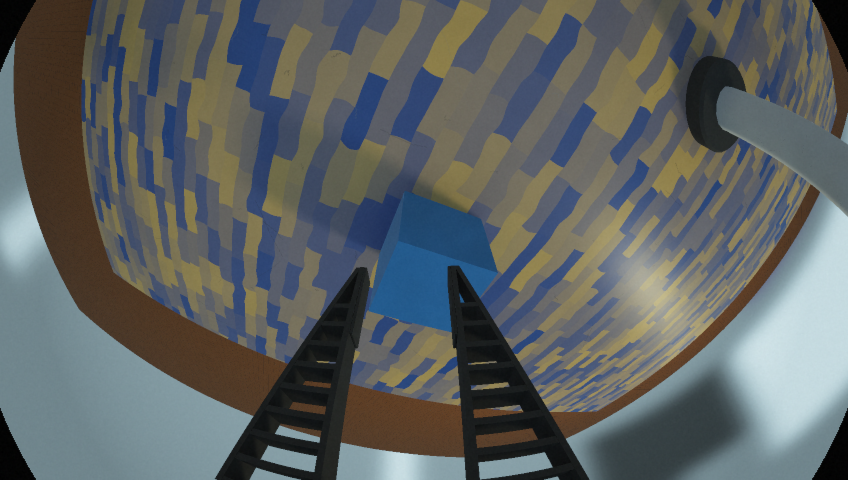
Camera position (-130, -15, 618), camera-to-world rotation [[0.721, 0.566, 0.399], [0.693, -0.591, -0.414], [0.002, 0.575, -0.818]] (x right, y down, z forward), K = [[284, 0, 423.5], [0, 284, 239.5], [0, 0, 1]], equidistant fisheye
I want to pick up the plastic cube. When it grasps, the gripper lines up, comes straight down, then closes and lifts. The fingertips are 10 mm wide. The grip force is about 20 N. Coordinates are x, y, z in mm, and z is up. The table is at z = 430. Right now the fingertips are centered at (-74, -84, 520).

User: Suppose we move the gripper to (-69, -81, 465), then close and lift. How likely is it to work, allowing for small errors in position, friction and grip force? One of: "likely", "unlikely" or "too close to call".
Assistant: unlikely

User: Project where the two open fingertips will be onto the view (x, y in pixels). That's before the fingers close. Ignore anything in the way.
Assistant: (390, 217) and (449, 215)

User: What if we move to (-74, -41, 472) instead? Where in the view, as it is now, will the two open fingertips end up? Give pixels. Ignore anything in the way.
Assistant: (430, 173) and (496, 173)

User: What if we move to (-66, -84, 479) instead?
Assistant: (389, 236) and (452, 234)

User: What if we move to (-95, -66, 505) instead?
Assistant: (362, 207) and (442, 204)

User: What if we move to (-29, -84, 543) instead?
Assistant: (436, 353) and (510, 348)
